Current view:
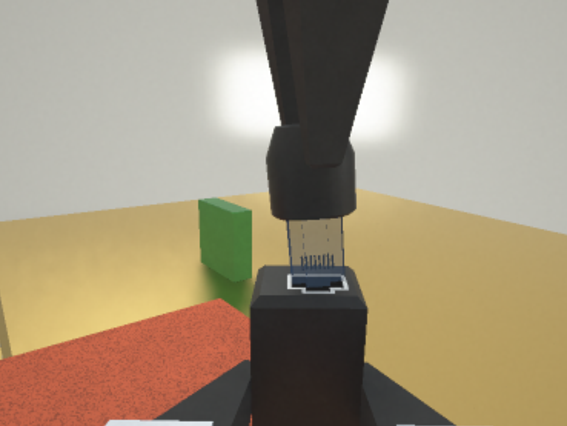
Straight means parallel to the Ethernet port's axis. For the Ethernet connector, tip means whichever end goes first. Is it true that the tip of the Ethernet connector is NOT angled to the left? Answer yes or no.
yes
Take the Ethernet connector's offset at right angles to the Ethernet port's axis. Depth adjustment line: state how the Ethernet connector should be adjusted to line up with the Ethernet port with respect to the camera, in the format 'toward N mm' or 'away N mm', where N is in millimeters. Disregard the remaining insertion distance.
away 4.4 mm
